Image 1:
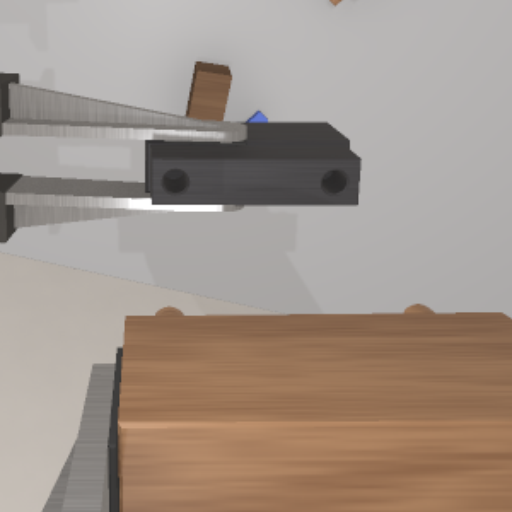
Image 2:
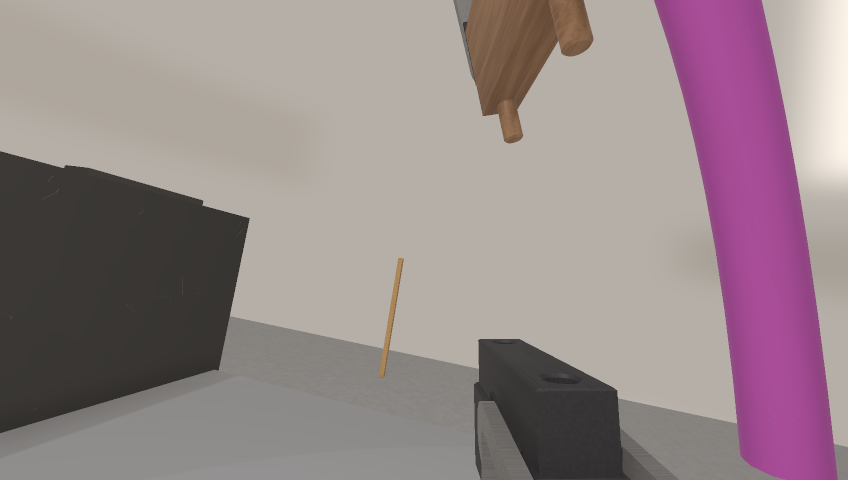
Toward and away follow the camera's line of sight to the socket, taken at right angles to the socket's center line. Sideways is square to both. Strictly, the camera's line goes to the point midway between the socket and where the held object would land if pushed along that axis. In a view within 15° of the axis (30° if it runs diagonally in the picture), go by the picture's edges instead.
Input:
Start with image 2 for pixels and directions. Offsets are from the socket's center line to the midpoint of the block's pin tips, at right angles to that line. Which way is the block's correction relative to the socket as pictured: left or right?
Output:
Left

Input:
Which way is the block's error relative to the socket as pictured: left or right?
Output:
Right

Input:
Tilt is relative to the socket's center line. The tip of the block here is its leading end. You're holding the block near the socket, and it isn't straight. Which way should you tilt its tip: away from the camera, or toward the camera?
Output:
toward

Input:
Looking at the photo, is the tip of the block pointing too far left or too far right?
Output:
It's pointing too far right.

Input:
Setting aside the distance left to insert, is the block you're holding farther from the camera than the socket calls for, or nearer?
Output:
Nearer
